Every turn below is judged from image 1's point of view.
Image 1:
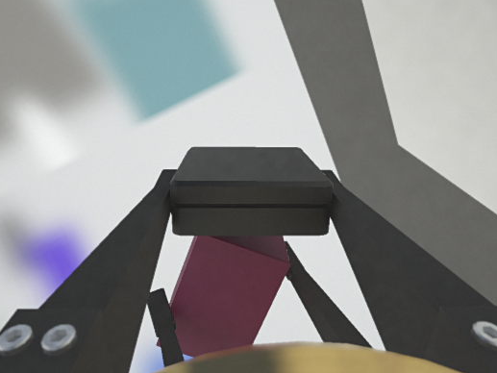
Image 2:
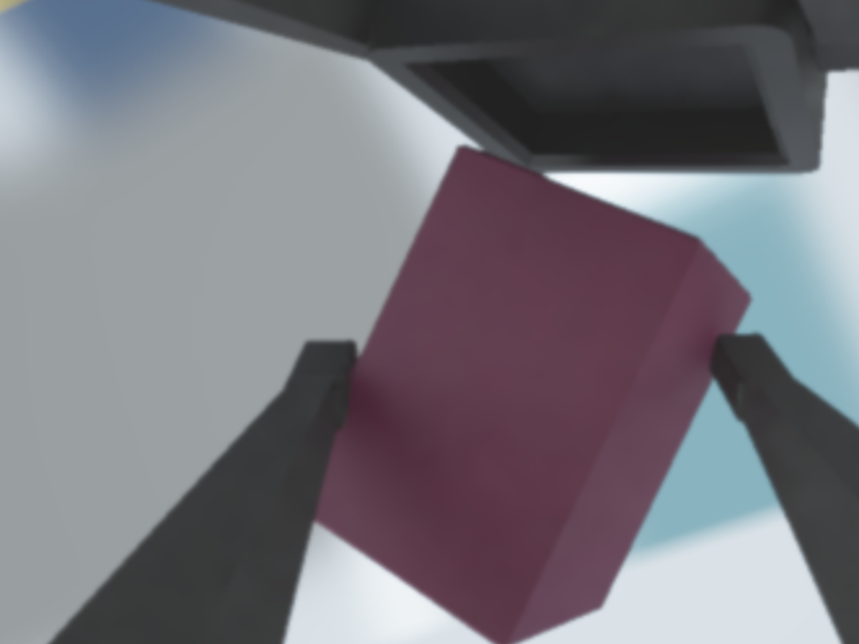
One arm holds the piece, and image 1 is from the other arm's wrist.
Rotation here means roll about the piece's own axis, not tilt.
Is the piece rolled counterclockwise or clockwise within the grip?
clockwise
